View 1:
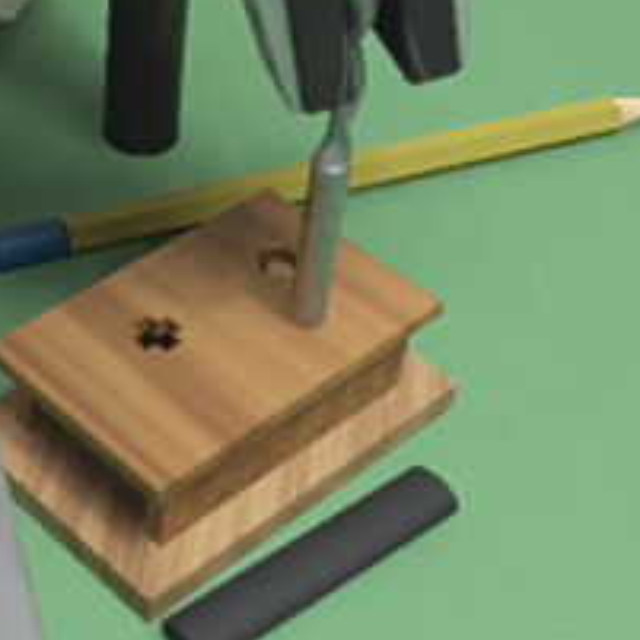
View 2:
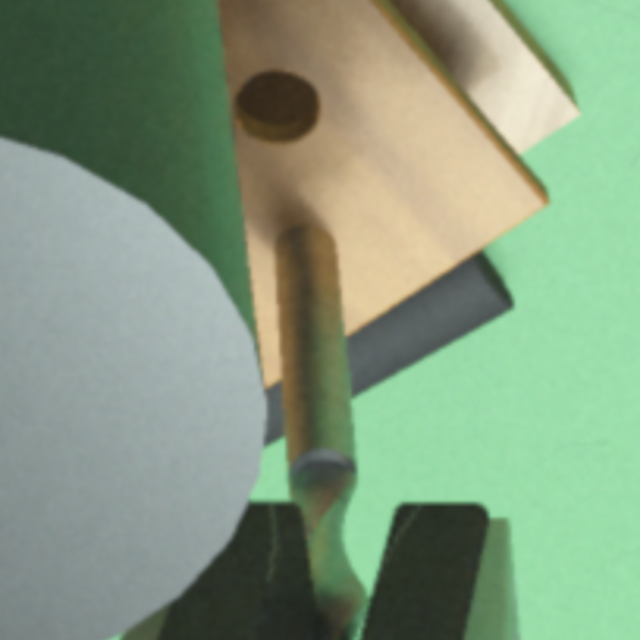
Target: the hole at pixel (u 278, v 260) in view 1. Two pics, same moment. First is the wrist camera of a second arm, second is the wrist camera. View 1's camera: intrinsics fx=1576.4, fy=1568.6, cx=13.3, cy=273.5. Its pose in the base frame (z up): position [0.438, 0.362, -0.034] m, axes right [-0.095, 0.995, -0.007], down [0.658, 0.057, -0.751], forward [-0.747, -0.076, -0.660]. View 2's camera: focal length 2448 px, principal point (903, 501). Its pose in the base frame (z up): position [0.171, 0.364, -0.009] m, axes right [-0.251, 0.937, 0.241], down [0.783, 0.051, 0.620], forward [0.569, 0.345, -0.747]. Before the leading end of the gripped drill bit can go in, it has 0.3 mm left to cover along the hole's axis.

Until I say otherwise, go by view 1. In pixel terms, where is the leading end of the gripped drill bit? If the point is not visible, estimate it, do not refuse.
(306, 318)
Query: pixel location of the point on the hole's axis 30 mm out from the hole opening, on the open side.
(302, 85)
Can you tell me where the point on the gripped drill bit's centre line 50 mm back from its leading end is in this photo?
(355, 13)
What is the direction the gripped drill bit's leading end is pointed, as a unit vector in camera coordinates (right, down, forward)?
[0.02, 0.72, 0.70]
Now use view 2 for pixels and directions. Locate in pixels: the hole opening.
(277, 108)
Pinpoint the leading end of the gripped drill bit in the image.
(305, 246)
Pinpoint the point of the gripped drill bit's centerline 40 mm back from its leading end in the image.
(331, 587)
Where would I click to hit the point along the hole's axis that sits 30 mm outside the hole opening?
(299, 328)
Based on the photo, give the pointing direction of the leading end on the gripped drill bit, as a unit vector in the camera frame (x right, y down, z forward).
[-0.22, -0.66, 0.72]
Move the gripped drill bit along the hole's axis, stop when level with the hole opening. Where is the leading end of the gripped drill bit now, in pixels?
(305, 244)
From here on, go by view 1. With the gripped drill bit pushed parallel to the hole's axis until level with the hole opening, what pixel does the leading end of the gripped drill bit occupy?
(306, 319)
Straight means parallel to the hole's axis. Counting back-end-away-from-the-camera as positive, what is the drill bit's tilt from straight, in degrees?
-3.0 degrees
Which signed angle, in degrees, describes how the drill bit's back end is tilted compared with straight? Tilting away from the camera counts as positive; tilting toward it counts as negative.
-3.0°
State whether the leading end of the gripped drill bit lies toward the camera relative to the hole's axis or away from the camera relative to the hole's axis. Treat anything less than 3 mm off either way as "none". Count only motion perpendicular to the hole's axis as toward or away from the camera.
toward
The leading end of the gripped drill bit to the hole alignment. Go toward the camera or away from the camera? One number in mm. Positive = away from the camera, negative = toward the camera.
11.6
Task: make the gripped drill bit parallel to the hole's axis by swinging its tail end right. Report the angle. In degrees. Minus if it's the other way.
0.1
